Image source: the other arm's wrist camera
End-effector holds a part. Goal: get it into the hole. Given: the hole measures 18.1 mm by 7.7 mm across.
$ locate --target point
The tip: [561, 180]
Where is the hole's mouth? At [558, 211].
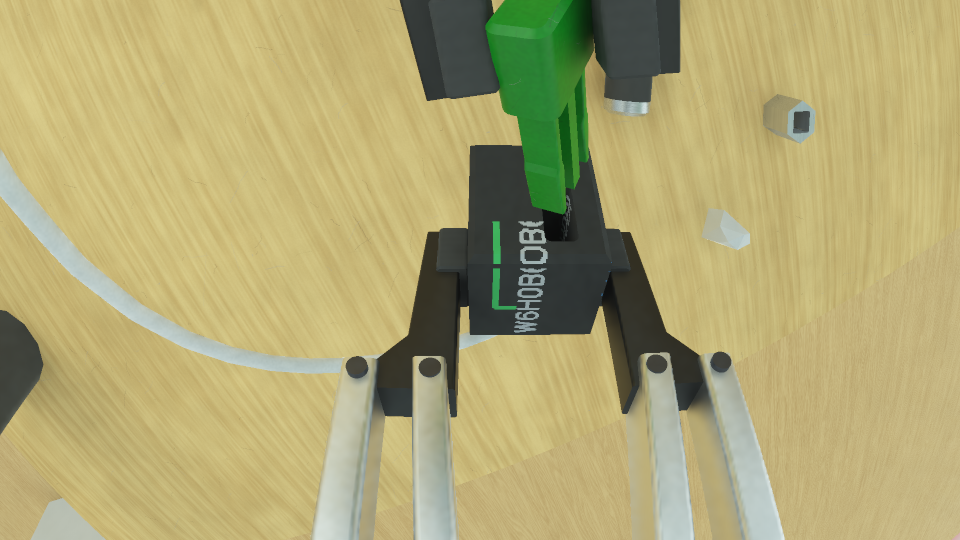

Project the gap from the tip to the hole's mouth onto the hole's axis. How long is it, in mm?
19 mm

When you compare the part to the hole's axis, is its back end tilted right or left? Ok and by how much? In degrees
9° left

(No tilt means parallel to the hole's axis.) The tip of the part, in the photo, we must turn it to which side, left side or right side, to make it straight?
left

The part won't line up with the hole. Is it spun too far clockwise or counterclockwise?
It's spun 26° too far clockwise.

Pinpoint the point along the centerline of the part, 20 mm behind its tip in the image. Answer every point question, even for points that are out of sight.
[553, 105]

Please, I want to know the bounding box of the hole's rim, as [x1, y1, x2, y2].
[539, 184, 579, 241]

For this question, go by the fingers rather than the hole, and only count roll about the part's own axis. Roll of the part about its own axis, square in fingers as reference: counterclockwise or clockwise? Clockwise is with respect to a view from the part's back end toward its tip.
clockwise

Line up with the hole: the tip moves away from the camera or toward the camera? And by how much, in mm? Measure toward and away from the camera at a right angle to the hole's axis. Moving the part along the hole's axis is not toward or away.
10 mm away

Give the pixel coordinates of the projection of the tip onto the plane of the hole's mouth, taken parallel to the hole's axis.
[552, 242]

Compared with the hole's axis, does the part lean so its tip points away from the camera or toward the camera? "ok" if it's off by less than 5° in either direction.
away

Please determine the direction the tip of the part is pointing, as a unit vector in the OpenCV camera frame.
[0.18, 0.52, 0.84]

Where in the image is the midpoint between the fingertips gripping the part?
[551, 74]

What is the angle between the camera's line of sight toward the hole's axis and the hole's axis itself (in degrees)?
44

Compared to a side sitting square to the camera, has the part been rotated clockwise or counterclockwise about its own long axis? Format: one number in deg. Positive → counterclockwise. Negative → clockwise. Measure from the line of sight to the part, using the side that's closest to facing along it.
-24
